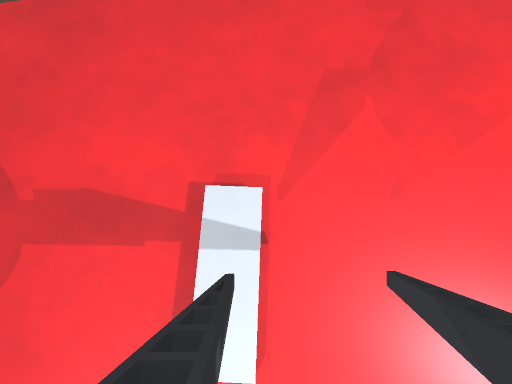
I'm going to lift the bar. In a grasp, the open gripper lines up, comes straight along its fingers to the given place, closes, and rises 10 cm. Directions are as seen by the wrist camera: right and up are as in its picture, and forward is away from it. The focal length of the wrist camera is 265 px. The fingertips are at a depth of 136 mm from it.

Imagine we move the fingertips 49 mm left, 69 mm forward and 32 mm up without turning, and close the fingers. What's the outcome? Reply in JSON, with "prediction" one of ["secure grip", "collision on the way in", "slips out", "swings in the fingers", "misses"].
{"prediction": "secure grip"}

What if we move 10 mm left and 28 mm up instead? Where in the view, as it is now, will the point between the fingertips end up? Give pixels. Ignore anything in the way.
[291, 224]
